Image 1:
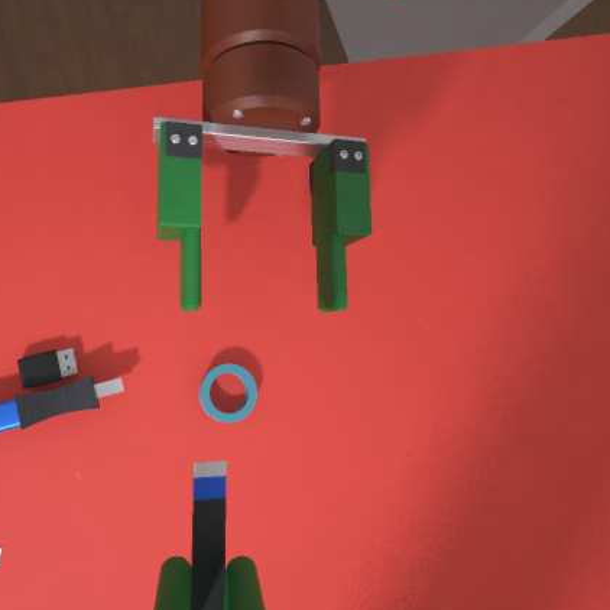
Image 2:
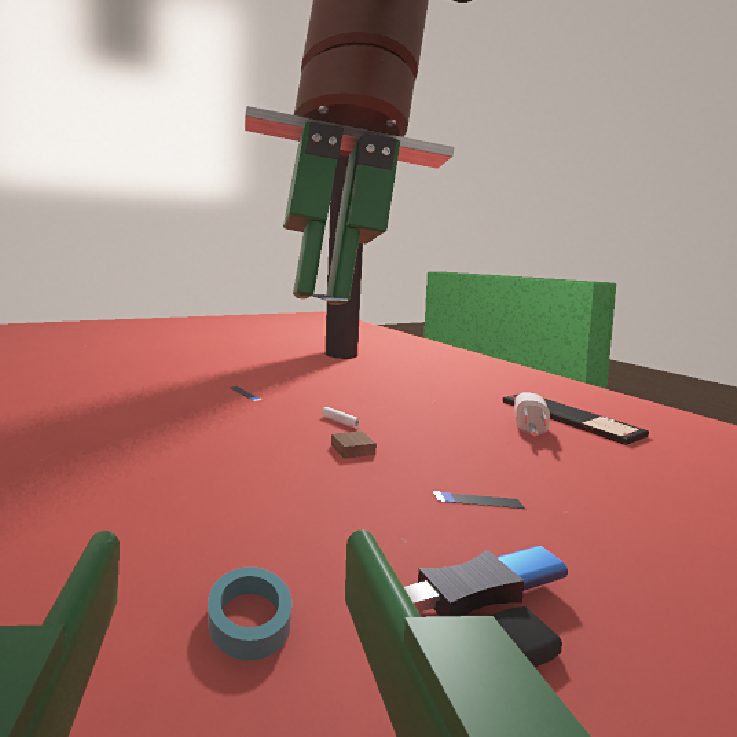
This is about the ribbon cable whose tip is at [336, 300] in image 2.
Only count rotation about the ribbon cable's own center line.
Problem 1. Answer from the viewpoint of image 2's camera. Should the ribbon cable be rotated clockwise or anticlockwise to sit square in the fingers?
Clockwise
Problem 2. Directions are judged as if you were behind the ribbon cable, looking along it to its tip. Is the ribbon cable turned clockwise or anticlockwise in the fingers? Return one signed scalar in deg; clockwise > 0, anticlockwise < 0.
10
